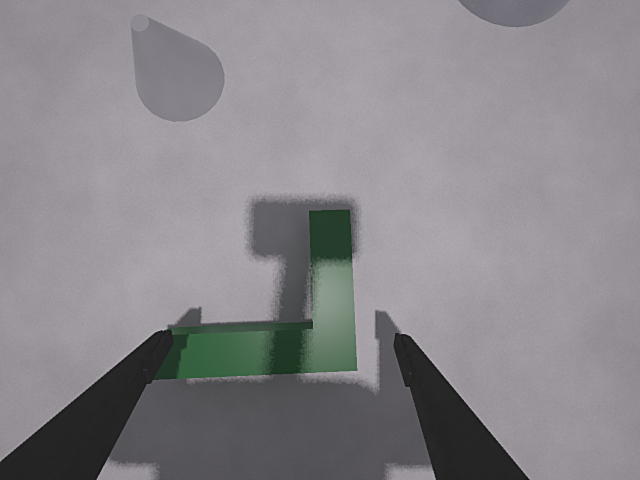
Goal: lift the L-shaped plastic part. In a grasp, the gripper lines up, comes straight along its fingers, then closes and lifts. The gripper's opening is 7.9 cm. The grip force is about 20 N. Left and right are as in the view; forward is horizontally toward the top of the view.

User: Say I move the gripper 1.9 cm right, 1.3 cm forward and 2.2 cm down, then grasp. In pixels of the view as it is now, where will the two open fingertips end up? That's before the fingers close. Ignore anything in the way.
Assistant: (241, 294) and (424, 297)

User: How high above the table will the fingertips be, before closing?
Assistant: 1.3 cm

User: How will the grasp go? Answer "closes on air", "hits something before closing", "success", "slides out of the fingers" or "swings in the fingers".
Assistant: success
